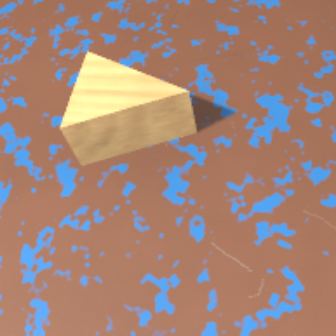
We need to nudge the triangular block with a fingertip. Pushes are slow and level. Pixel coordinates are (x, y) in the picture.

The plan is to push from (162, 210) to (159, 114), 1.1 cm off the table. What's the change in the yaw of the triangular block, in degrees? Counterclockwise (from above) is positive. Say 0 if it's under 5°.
25
